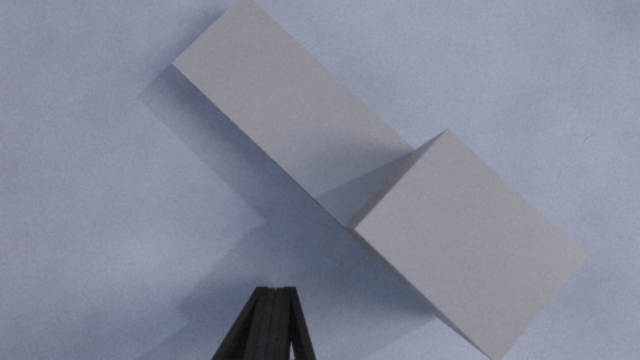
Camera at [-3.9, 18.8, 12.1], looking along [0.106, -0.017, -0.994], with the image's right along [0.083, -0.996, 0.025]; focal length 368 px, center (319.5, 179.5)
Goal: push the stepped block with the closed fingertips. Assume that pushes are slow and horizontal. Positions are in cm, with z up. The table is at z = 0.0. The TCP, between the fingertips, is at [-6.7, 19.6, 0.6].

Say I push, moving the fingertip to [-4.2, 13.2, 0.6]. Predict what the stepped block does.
It slides, and turns counterclockwise by about 30° (seen from above).
